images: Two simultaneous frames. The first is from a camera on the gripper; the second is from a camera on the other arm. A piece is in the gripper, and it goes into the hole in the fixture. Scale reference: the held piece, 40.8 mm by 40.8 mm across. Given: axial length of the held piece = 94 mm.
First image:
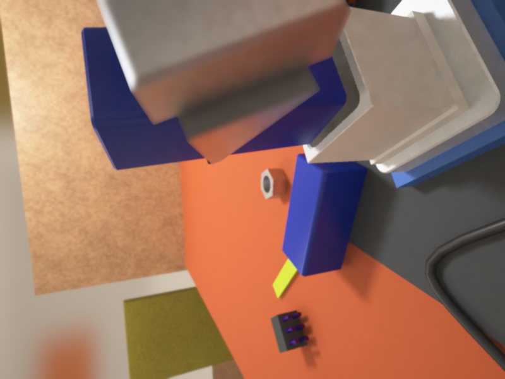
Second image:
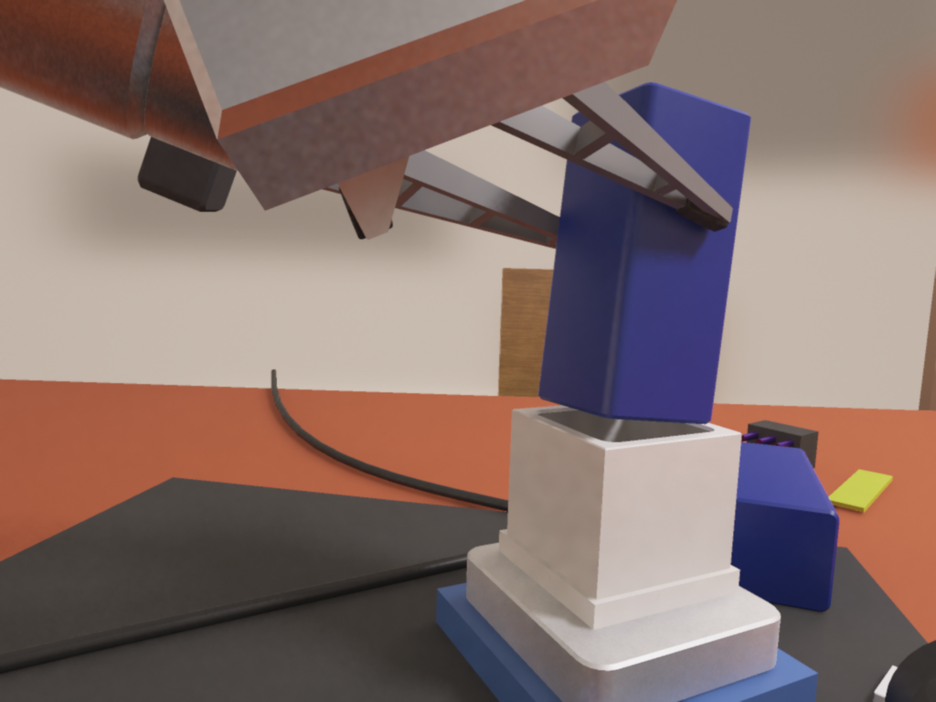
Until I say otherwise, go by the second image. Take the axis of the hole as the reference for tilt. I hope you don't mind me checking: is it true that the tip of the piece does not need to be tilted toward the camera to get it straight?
Yes
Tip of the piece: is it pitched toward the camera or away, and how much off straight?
Toward, 6°
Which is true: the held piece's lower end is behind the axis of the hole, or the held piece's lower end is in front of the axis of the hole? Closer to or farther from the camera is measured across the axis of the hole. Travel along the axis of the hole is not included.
In front
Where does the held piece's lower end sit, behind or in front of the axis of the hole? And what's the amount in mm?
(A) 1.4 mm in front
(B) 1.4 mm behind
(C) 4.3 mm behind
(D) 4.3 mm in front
A
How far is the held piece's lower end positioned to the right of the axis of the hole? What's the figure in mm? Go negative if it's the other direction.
-0.2
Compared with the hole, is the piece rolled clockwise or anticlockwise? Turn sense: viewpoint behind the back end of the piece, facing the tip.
Clockwise
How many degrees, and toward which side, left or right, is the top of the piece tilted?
4 degrees, right
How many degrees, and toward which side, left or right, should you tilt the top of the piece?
4 degrees, left
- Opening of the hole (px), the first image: (319, 91)
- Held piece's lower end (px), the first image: (314, 88)
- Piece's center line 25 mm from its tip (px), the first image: (264, 92)
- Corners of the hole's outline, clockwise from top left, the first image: (331, 22), (360, 102), (309, 150), (290, 84)
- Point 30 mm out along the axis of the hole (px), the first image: (262, 89)
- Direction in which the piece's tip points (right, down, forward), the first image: [0.95, -0.16, 0.27]
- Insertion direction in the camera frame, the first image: [0.93, -0.07, 0.36]
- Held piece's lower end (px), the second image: (620, 411)
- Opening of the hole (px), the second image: (620, 420)
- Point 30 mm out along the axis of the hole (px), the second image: (626, 327)
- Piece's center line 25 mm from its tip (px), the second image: (630, 333)
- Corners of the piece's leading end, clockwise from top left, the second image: (538, 398), (630, 405), (710, 424), (607, 418)
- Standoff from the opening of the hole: 3.3 mm
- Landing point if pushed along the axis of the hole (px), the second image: (619, 421)
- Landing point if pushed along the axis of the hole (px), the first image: (320, 88)
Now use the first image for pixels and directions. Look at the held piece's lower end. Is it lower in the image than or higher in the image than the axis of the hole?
Higher
